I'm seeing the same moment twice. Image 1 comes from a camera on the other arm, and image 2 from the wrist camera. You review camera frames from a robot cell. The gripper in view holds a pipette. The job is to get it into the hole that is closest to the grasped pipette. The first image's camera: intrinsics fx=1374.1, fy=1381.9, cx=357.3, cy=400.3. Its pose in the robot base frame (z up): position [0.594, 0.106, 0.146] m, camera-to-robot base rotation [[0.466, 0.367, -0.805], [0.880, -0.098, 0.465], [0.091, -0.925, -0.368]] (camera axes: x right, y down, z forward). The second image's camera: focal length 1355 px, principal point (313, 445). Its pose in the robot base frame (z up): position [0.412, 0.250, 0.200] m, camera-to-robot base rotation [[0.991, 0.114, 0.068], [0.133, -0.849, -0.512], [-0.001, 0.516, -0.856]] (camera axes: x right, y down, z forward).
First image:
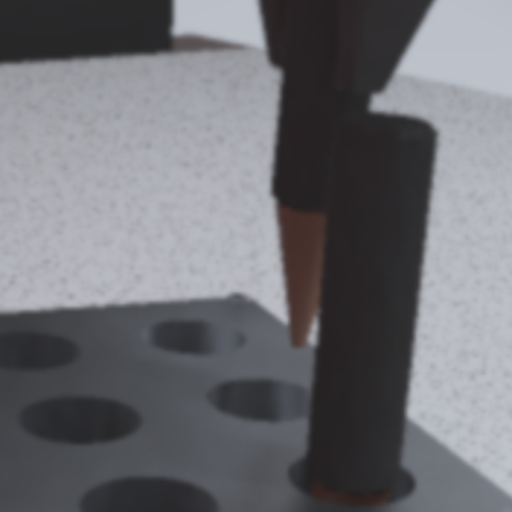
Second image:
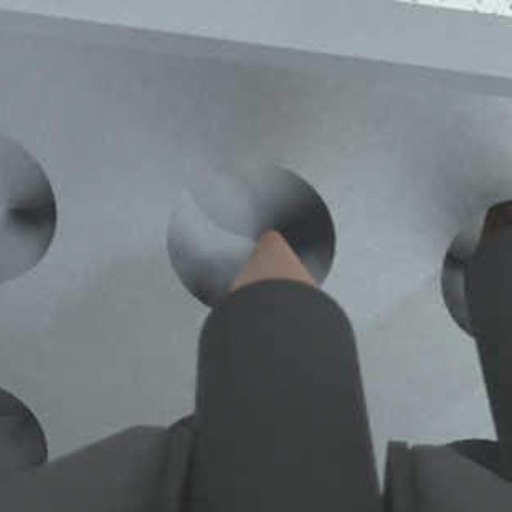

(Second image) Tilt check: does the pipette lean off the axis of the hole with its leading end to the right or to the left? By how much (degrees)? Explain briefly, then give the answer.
Leading end at (271, 241)
30 mm back along its center line: (279, 385)
If it were straight, that would be at (261, 385)
The difference has a component of 18.0 px to the right
At about 12.43 px/mm, that's 18.0 / 12.43 = 1.4 mm
Its rear end leans asin(1.4 / 30) = 3° that way, so its leading end points to the left
Final answer: left, 3°
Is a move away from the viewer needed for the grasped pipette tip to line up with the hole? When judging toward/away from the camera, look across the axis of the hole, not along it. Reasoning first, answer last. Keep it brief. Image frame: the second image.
The second image: leading end at (271, 241), hole at (251, 242)
The first image: leading end at (298, 345), hole at (264, 399)
Let g be the gap along the axis, d the offset away from the second image's camera, and s the offset to the right in the second image
s ≈ 2.0 mm
In the second image it looks -0.3 mm out along the axis: 0.39 g + 0.92 d - 0.02 s = -0.3
In the first image it looks 8.6 mm out along the axis: 0.93 g - 0.17 d - 0.33 s = 8.6
Solving: g = 9.2 mm, d = -4.2 mm
Final answer: yes
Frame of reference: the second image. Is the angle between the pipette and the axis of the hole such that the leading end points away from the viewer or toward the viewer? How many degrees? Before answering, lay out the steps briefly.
If it were straight, the pipette would be seen about 23° from end-on
It's seen about 23° from end-on
Its rear end leans 23 - 23 = 0°
Final answer: 0°
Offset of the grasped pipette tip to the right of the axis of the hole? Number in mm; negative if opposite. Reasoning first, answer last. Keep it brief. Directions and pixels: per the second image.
Leading end at (271, 241), hole at (251, 242)
Gap along the axis ≈ 9.2 mm
Pushed straight in, it lands at (273, 207)
Its miss has a component of 19.2 px to the right
Scale that way ≈ 9.45 px/mm
Offset = 19.2 / 9.45 = 2.0 mm
Final answer: 2.0
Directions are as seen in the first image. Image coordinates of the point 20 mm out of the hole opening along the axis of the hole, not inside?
(273, 276)
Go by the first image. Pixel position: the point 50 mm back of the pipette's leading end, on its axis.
(334, 14)
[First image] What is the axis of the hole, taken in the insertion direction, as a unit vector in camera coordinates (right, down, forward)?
[-0.09, 0.93, 0.37]
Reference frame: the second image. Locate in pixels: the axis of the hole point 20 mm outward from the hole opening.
(242, 324)
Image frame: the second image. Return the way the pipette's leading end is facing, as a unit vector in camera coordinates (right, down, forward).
[-0.05, -0.52, 0.86]
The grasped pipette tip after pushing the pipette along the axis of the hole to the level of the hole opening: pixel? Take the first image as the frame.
(293, 401)
